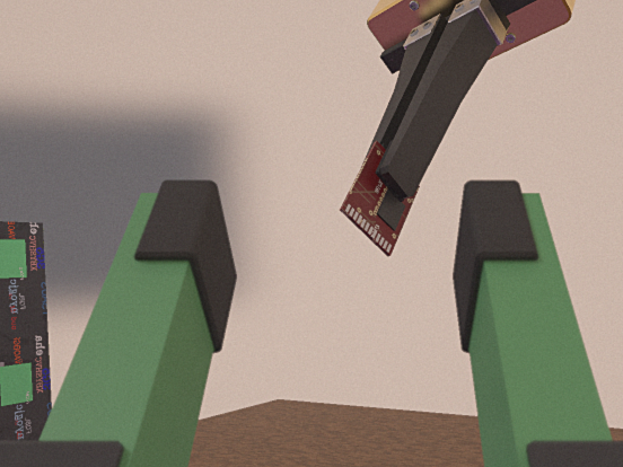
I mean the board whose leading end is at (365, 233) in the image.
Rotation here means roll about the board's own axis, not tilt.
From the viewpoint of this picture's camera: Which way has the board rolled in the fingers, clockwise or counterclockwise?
counterclockwise
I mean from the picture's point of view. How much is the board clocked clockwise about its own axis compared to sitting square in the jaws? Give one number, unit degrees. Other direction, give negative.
-6
